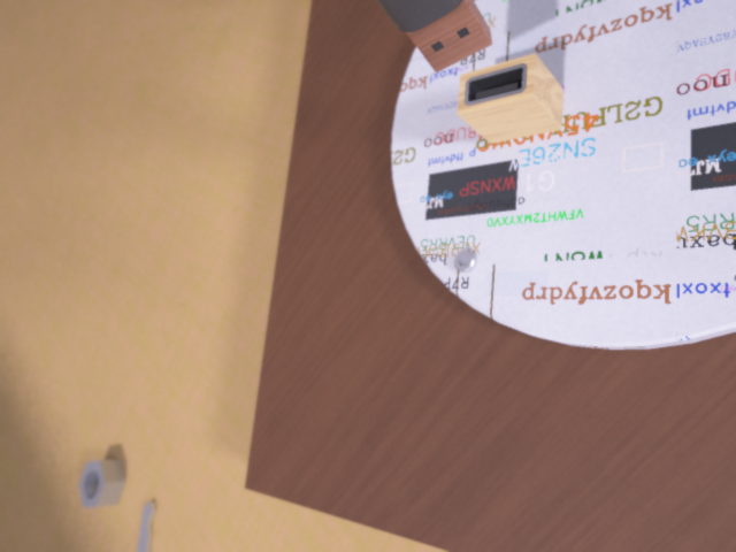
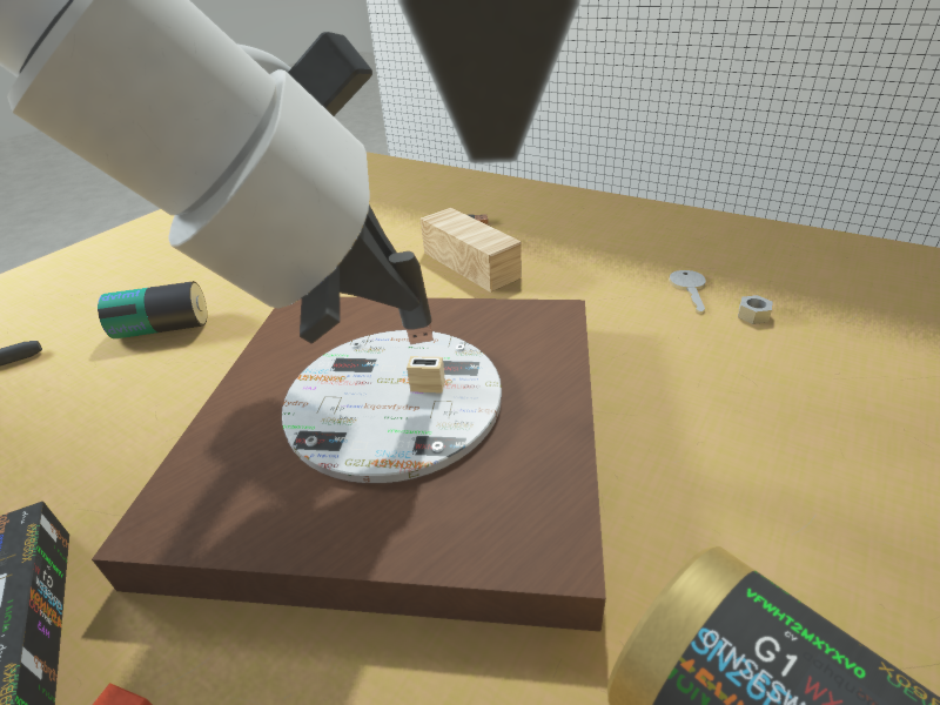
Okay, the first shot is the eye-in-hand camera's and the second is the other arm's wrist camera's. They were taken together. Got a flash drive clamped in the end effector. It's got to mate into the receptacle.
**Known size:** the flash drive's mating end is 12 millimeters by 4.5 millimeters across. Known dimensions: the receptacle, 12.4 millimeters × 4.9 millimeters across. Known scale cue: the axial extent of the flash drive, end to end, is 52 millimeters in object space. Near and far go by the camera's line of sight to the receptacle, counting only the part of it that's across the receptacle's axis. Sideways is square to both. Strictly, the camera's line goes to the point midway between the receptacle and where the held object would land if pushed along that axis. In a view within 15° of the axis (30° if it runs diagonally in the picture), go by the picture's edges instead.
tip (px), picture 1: (462, 51)
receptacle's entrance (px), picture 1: (494, 85)
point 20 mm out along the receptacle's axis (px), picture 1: (447, 35)
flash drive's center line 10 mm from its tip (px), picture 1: (438, 14)
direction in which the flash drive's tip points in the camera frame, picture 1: [0.57, 0.39, 0.72]
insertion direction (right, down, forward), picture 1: [0.62, 0.21, 0.76]
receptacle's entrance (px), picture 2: (424, 362)
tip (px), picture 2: (421, 340)
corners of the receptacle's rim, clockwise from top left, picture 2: (413, 359), (437, 359), (435, 365), (411, 364)
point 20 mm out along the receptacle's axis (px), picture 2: (420, 330)
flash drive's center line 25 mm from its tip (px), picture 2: (412, 303)
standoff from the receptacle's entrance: 1.40 cm
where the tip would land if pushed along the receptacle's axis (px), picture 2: (424, 362)
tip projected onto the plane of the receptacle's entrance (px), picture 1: (495, 85)
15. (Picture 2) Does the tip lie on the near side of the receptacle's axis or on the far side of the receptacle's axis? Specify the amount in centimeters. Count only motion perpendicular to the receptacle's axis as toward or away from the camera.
0.01 cm to the far side
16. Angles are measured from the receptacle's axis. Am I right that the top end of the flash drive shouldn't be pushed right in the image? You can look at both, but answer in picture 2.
No
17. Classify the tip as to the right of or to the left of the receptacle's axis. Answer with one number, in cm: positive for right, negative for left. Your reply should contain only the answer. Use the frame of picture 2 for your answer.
-0.01
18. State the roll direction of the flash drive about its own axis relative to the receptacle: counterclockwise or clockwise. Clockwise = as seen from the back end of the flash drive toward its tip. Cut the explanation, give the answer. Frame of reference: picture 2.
counterclockwise
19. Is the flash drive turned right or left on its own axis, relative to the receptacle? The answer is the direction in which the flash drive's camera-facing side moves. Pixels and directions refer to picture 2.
right
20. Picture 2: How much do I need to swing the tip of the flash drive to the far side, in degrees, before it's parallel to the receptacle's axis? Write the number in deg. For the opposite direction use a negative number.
-10.1
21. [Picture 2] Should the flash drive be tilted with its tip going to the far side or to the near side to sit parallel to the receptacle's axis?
near side
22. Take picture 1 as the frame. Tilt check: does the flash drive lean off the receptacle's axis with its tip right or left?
left
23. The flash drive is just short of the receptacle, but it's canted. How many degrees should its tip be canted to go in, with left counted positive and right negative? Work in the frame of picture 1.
-7.7°
